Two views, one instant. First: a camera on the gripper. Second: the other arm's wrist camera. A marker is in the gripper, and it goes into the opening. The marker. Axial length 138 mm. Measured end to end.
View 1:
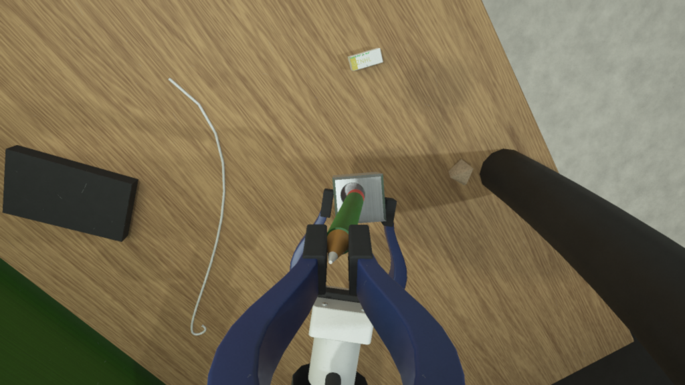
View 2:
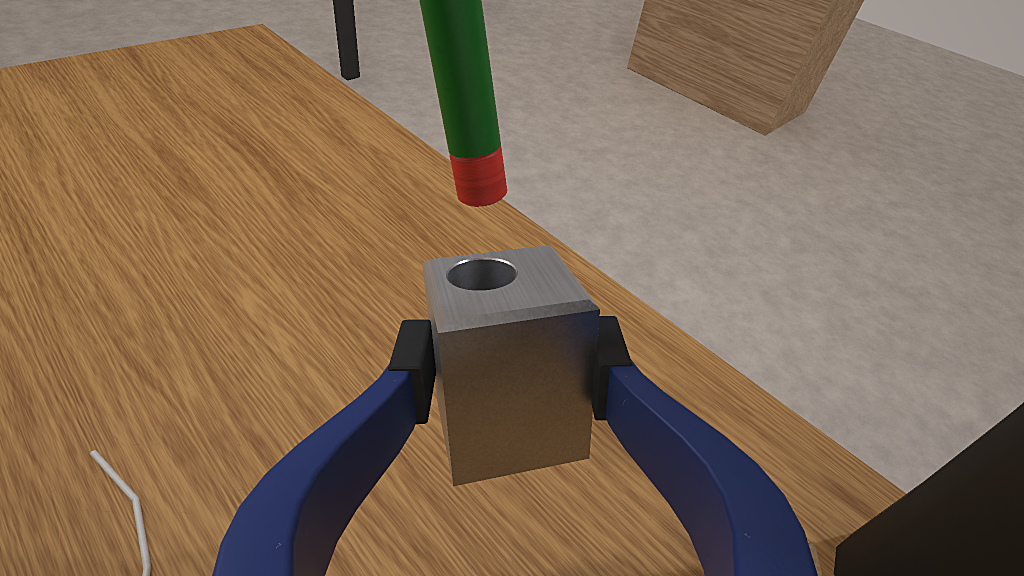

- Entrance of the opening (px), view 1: x=352, y=194
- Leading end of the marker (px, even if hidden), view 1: x=355, y=197
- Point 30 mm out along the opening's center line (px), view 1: x=354, y=198
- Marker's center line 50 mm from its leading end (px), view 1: x=349, y=212
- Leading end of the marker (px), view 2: x=483, y=196
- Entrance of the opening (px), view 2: x=482, y=273
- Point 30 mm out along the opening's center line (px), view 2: x=477, y=170
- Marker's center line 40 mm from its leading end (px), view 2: x=456, y=35
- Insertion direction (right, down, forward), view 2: [0.02, 0.88, 0.48]
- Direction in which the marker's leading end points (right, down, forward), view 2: [0.12, 0.81, 0.57]
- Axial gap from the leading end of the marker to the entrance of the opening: 22.8 mm
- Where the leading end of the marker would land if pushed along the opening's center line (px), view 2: x=486, y=272
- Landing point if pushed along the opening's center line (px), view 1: x=354, y=194

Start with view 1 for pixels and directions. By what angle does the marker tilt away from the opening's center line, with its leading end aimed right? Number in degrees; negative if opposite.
7

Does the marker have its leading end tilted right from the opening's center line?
Yes

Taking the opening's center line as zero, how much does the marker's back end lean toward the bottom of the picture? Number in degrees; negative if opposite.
5

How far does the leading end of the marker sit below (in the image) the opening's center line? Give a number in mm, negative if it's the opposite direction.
0.0
